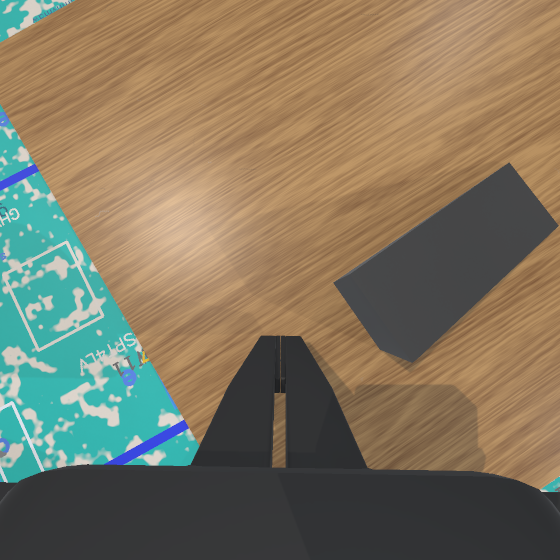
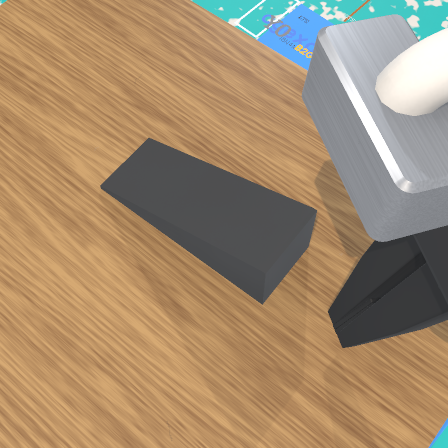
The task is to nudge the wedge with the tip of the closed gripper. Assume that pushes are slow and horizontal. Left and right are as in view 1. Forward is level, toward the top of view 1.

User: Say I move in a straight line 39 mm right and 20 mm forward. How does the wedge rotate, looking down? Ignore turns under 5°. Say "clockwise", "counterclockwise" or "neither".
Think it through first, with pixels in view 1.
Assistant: The push goes from (280, 342) to (367, 297).
In view 1, it goes mostly right.
The center of mass is at (431, 268).
The push's line passes through the center of mass.
Pushing right, through the center of mass, slides it with almost no turn.
Answer: neither

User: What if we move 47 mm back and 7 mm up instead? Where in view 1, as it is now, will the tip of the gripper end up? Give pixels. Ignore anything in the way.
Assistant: (280, 458)

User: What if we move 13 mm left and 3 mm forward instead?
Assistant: (251, 334)

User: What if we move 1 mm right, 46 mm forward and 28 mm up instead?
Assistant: (283, 226)
